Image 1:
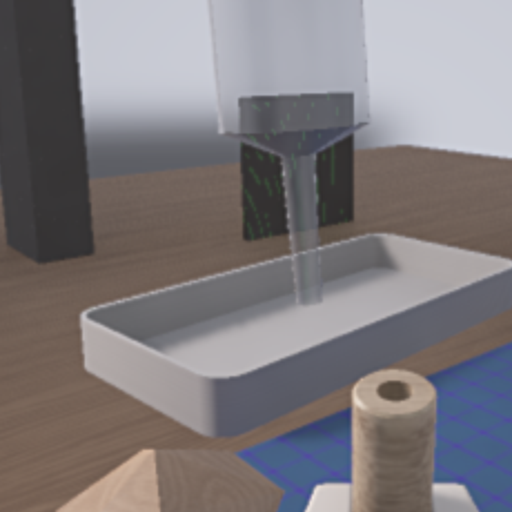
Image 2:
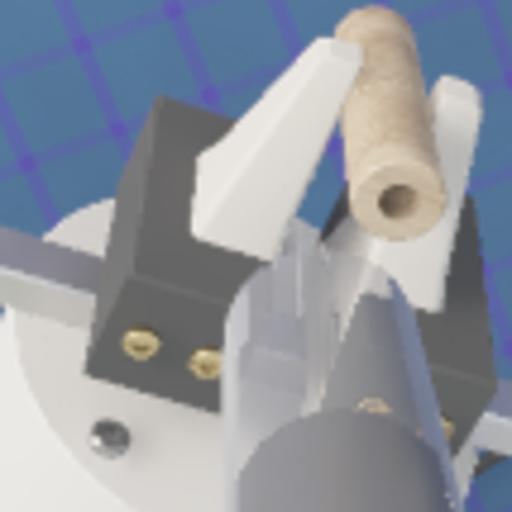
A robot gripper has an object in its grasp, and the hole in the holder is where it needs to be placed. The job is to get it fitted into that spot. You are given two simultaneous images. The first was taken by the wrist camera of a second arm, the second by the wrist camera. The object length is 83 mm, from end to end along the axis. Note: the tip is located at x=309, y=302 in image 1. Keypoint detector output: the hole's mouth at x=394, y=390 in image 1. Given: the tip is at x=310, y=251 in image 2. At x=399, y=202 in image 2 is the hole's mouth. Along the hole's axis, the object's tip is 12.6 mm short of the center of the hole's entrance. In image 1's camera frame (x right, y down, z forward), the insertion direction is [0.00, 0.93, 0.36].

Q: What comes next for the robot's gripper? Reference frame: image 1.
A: Tilt the object's back end 3.7 deg right and 11.2 deg toward the camera, pivoting on its tip. Move the object 9.9 mm right and 1.2 mm away from the camera. Then guide it straight in.

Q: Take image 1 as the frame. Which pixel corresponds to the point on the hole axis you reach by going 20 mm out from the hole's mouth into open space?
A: x=398, y=237

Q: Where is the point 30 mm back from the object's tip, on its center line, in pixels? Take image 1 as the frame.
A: x=287, y=29

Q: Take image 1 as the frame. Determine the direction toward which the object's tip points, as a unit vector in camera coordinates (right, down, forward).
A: [0.07, 0.98, 0.17]

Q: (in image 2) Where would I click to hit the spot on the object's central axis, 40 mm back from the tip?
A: x=335, y=462

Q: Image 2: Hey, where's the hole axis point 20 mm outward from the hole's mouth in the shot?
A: x=418, y=317

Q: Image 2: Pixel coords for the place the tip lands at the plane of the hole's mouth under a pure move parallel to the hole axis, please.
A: x=306, y=183

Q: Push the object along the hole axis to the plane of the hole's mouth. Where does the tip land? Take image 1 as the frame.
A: x=311, y=396

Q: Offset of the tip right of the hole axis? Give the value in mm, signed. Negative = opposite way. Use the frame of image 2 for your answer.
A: -9.4

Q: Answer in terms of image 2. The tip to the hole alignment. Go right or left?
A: right
